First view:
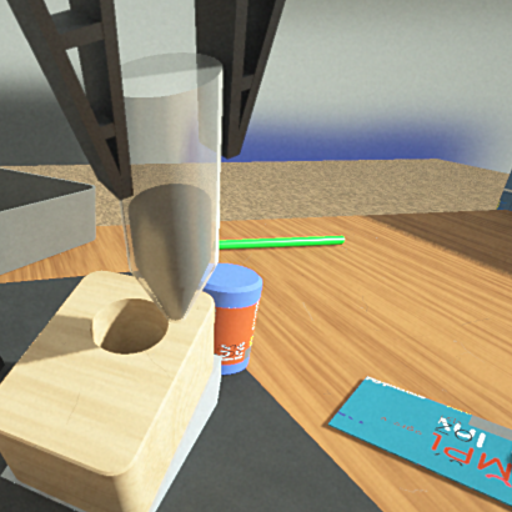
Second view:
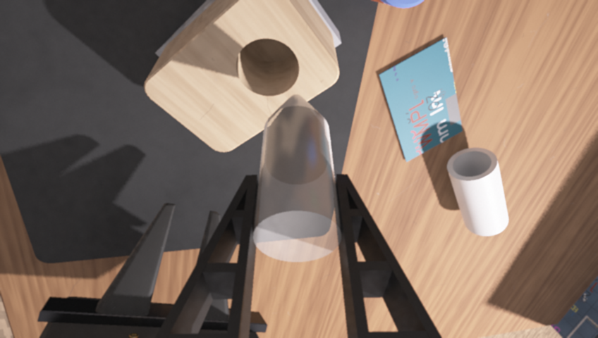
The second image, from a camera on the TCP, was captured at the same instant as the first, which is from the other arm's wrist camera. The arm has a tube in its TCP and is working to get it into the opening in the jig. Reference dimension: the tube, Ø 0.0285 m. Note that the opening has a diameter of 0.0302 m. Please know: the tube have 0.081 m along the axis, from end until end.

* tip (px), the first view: [176, 316]
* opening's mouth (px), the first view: [129, 324]
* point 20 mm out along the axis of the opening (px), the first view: [122, 284]
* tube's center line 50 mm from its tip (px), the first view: [168, 189]
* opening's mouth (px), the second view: [267, 69]
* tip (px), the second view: [296, 100]
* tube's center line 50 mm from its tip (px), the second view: [296, 172]
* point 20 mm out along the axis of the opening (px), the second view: [265, 91]
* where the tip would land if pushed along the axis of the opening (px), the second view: [296, 92]
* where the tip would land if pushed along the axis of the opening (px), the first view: [177, 330]

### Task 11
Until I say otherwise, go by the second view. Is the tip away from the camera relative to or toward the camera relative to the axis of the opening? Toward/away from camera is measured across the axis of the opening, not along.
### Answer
away

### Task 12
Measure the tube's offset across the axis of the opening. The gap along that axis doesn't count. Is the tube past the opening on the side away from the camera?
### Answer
Yes
